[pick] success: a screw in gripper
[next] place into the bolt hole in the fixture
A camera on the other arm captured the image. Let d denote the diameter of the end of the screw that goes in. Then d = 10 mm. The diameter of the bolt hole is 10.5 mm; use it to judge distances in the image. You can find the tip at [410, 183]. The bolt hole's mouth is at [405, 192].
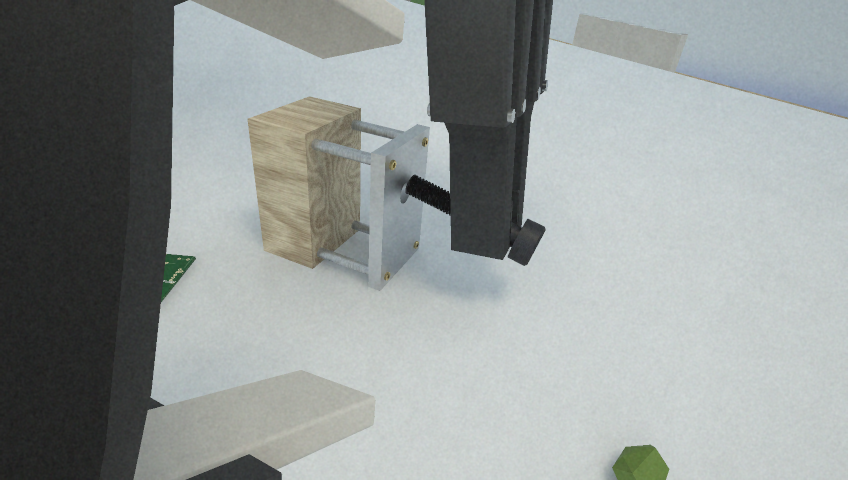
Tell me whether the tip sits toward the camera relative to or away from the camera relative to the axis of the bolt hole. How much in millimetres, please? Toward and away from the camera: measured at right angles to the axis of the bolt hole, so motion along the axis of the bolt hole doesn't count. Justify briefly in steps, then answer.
Tip at [410, 183], bolt hole at [405, 192]
Gap along the axis ≈ 1.1 mm
Pushed straight in, it lands at [408, 183]
Its miss has a component of 0.2 px away from the camera
Scale that way ≈ 0.83 px/mm
Offset = 0.2 / 0.83 = 0.2 mm
Answer: away, 0.2 mm
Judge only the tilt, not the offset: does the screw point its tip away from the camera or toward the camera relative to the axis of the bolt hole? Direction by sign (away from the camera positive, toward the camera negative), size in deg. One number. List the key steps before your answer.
If it were straight, the screw would be seen about 68° from end-on
It's seen about 73° from end-on
Its back end leans 73 - 68 = 5° away from the camera, so its tip points toward the camera
Answer: -5
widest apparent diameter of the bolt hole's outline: 23 px
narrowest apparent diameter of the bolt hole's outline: 9 px
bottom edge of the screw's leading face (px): [405, 193]
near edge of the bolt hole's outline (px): [401, 191]
